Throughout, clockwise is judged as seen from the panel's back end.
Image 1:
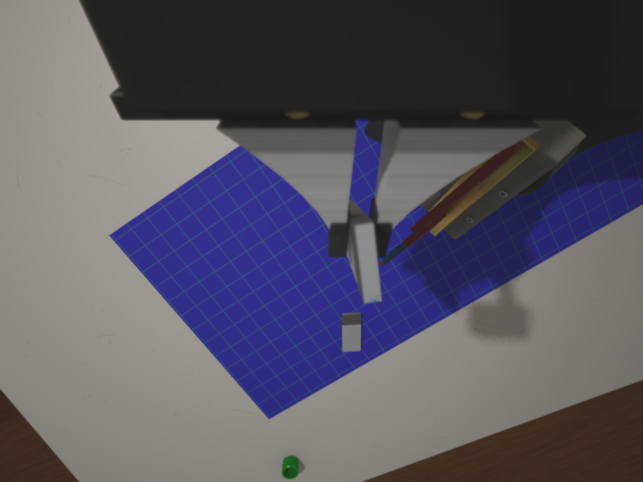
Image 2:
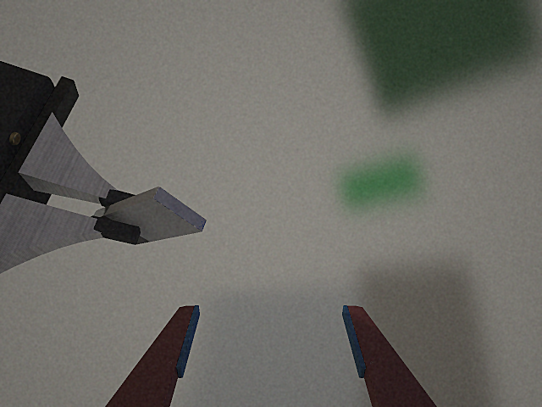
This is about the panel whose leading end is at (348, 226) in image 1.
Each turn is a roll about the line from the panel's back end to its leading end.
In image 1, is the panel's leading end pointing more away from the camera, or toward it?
Away
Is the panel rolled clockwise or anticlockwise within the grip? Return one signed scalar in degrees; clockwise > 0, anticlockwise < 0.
-9
